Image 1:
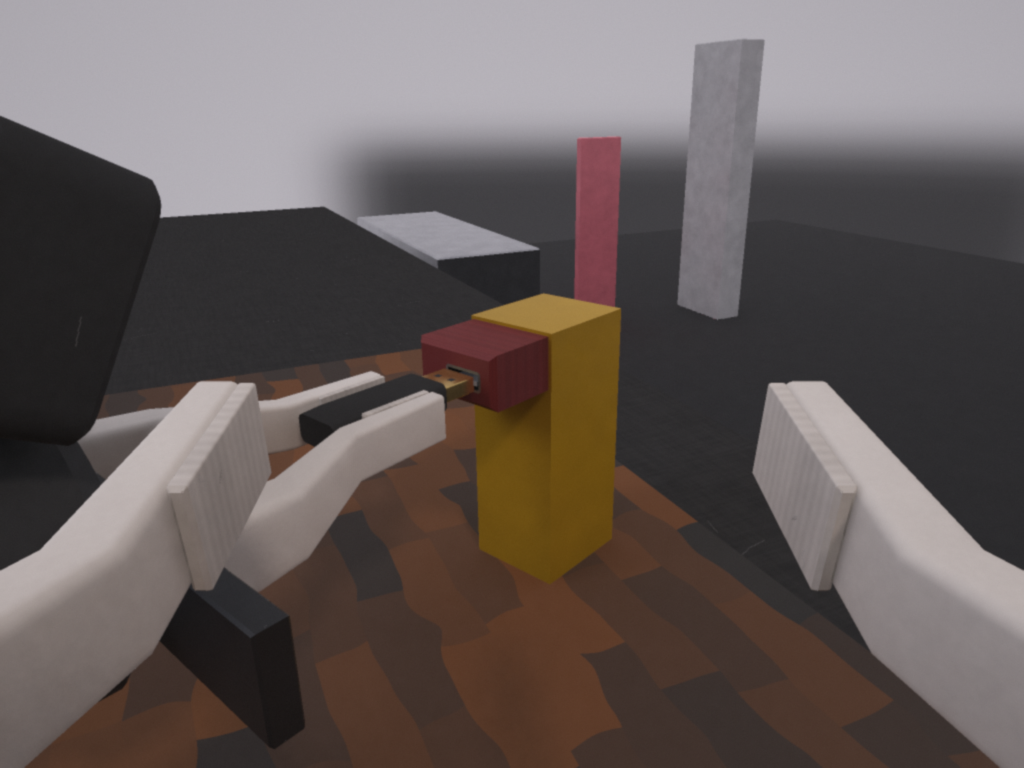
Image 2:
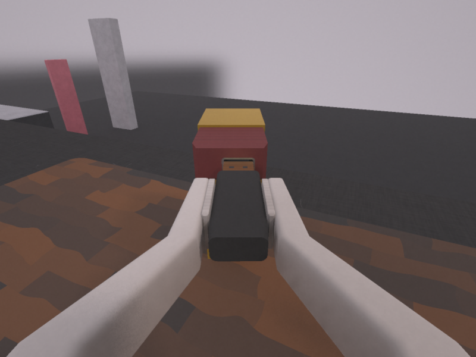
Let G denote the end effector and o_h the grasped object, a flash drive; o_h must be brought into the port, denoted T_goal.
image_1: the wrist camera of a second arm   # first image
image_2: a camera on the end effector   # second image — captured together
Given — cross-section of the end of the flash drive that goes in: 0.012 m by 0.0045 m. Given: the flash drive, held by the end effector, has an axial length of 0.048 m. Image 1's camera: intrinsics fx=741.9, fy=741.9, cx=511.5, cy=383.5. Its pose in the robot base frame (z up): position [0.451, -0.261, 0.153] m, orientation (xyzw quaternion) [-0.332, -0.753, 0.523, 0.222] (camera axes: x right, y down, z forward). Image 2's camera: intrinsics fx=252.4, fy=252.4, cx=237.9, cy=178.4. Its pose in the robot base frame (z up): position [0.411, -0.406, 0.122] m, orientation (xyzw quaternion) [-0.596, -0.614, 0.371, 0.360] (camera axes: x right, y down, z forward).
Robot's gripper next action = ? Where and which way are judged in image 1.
It's lined up and straight, so guide it straight in.
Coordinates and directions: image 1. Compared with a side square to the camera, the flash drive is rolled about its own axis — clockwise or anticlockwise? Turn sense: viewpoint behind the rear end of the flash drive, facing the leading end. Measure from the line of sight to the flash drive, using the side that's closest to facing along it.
Clockwise
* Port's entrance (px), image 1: (463, 378)
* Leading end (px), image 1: (459, 379)
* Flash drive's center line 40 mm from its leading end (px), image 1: (345, 423)
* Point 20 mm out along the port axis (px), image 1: (410, 398)
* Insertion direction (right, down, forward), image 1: [0.66, -0.27, 0.70]
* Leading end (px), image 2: (238, 166)
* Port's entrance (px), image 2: (238, 164)
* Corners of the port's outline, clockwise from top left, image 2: (223, 159), (253, 159), (252, 169), (223, 169)
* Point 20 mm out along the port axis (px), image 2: (238, 188)
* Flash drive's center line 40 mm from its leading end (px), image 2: (238, 227)
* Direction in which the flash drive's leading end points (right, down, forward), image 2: [0.00, -0.47, 0.89]
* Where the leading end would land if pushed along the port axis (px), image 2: (238, 164)
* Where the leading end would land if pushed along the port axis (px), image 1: (462, 378)
